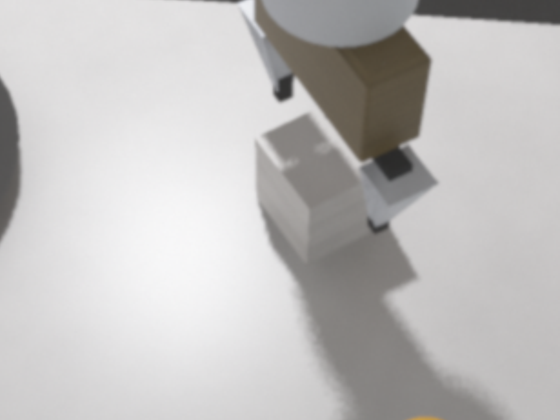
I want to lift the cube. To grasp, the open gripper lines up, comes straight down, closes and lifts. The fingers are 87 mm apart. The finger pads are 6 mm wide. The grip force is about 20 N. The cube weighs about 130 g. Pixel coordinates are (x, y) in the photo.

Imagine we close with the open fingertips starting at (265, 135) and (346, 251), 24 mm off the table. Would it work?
Yes
